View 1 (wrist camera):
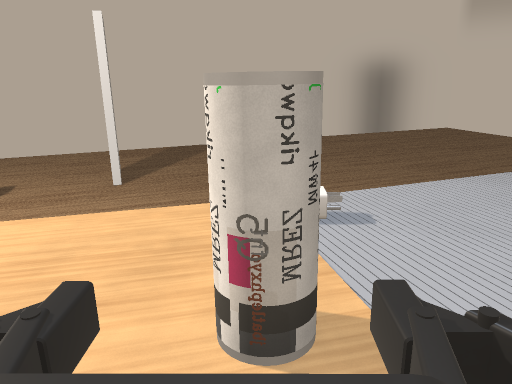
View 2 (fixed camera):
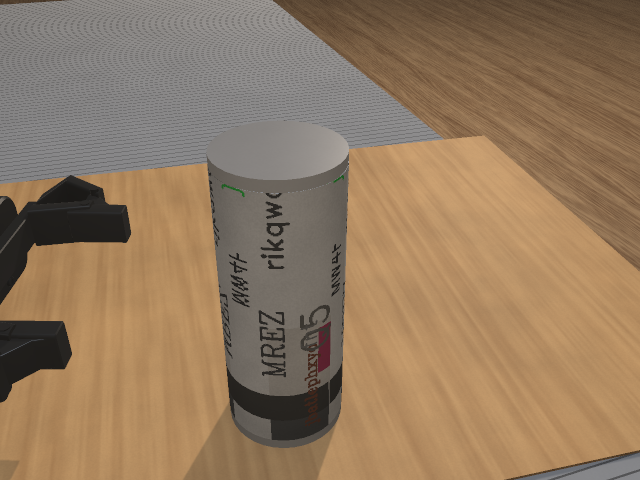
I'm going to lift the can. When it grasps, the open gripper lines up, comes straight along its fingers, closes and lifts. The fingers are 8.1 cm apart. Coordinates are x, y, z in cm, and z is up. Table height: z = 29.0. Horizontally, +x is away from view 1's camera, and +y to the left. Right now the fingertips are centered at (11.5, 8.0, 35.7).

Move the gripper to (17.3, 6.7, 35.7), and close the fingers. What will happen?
It slips out as the fingers close.
